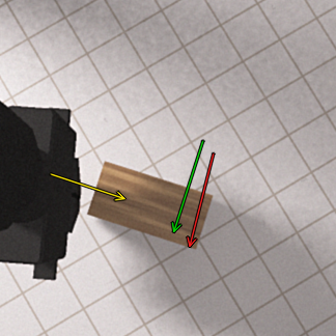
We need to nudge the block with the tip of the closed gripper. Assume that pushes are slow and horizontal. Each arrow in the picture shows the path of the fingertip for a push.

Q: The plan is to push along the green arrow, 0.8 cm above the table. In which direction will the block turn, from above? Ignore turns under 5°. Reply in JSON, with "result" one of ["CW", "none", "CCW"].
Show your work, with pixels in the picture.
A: The push goes from [203, 141] to [173, 231].
In the picture, it goes mostly down.
The center of mass is at [151, 206].
The push's line passes right of the center of mass.
Pushing down, right of the center of mass, turns it clockwise.
Answer: {"result": "CW"}
